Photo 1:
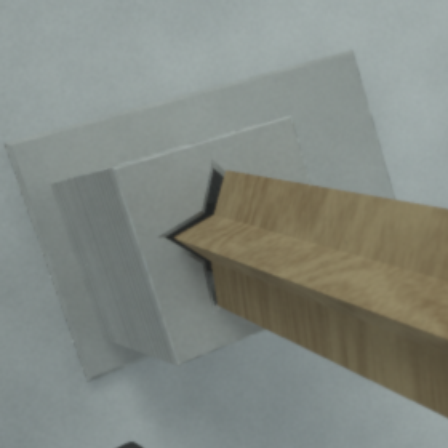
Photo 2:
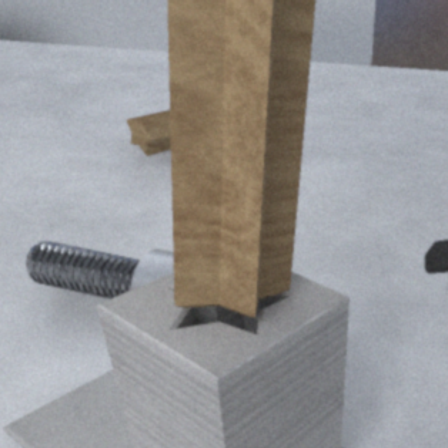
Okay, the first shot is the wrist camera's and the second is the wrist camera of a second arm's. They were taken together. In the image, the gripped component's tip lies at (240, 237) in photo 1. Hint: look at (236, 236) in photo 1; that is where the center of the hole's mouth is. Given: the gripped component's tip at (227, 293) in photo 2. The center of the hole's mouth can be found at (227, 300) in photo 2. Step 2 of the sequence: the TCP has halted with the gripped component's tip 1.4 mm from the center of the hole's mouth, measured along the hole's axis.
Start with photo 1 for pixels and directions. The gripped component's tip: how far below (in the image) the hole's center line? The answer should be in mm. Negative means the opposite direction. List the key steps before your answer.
Tip at (240, 237), hole at (236, 236)
Gap along the axis ≈ 1.4 mm
Pushed straight in, it lands at (237, 237)
Its miss has a component of 1.0 px down in the image
Scale that way ≈ 5.9 px/mm
Offset = 1.0 / 5.9 = 0.2 mm
So: +0.2

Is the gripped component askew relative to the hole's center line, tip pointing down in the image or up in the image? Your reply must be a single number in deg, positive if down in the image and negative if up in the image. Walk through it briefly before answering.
Tip at (240, 237)
50 mm back along its center line: (398, 288)
If it were straight, that would be at (386, 237)
The difference has a component of 51.5 px down in the image
At about 8.05 px/mm, that's 51.5 / 8.05 = 6.4 mm
Its rear end leans asin(6.4 / 50) = 7° that way, so its tip points up in the image
So: -7

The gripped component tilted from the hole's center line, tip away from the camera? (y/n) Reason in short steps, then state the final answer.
Tip at (240, 237)
50 mm back along its center line: (398, 288)
If it were straight, that would be at (386, 237)
The difference has a component of 13.7 px away from the camera
At about 6.99 px/mm, that's 13.7 / 6.99 = 2.0 mm
Its rear end leans asin(2.0 / 50) = 2° that way, so its tip points toward the camera
So: No

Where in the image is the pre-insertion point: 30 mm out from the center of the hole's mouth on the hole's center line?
(312, 236)

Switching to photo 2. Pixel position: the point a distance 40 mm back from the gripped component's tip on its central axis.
(234, 61)

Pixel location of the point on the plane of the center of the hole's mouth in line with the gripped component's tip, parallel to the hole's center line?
(228, 299)
